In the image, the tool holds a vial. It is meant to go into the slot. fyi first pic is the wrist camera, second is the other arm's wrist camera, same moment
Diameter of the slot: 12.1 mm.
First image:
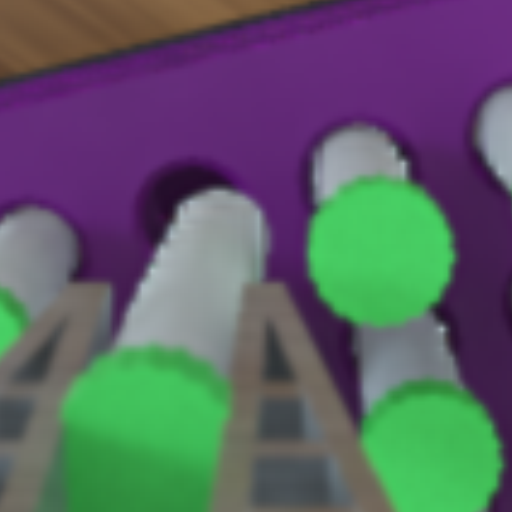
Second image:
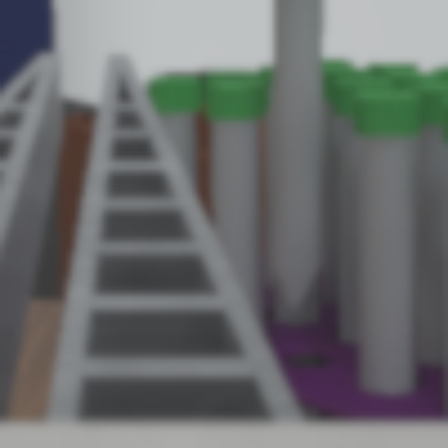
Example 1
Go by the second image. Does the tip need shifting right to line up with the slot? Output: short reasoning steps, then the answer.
Tip at (294, 305), slot at (308, 355)
Gap along the axis ≈ 10.1 mm
Pushed straight in, it lands at (294, 350)
Its miss has a component of 13.8 px left
Scale that way ≈ 4.74 px/mm
Offset = 13.8 / 4.74 = 2.9 mm
Answer: yes
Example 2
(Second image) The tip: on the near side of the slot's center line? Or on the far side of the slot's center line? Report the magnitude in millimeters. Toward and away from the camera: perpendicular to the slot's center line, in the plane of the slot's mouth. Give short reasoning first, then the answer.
Tip at (294, 305), slot at (308, 355)
Gap along the axis ≈ 10.1 mm
Pushed straight in, it lands at (294, 350)
Its miss has a component of 4.3 px to the far side
Scale that way ≈ 1.64 px/mm
Offset = 4.3 / 1.64 = 2.6 mm
Answer: far side, 2.6 mm
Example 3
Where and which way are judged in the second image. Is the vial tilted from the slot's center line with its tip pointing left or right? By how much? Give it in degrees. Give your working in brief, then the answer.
Tip at (294, 305)
50 mm back along its center line: (297, 72)
If it were straight, that would be at (292, 71)
The difference has a component of 5.5 px right
At about 4.86 px/mm, that's 5.5 / 4.86 = 1.1 mm
Its tail end leans asin(1.1 / 50) = 1° that way, so its tip points left
Answer: left, 1°
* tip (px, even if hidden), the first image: (224, 225)
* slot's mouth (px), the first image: (193, 219)
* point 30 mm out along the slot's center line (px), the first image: (182, 260)
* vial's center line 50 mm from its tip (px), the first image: (195, 311)
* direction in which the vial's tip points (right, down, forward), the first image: [0.00, -0.22, 0.98]
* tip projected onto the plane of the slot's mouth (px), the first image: (227, 213)
